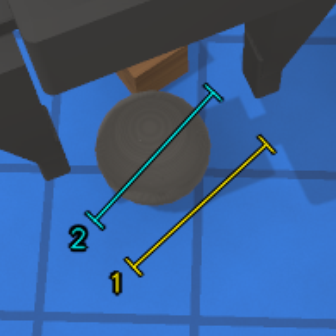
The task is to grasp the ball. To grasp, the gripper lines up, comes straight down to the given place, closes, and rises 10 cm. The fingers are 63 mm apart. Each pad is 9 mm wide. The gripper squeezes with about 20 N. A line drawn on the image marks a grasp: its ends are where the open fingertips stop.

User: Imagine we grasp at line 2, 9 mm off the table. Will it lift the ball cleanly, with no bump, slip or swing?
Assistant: Yes.
